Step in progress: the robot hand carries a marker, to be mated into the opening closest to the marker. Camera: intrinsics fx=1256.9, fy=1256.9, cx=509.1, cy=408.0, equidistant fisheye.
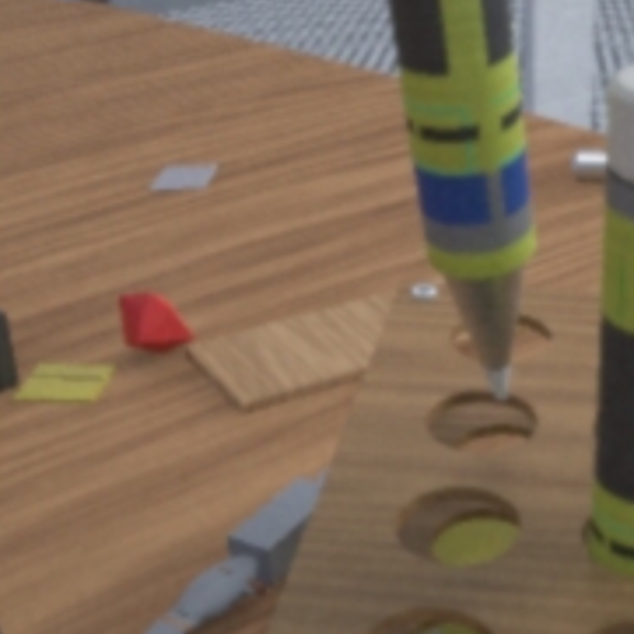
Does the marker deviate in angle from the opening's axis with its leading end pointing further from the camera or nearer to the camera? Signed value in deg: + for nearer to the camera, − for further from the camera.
-5

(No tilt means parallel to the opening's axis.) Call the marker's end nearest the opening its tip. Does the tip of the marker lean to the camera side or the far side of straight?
It leans to the far side, by 5°.

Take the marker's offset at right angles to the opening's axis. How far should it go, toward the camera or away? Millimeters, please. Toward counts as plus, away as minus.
-4.7 mm

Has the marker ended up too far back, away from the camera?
No
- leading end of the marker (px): (500, 396)
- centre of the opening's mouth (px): (481, 420)
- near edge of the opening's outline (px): (481, 453)
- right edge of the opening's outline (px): (537, 419)
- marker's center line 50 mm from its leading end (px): (461, 95)
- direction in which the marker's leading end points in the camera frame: [0.10, 0.78, 0.62]
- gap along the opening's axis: 7.5 mm
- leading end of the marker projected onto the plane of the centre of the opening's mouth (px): (500, 436)
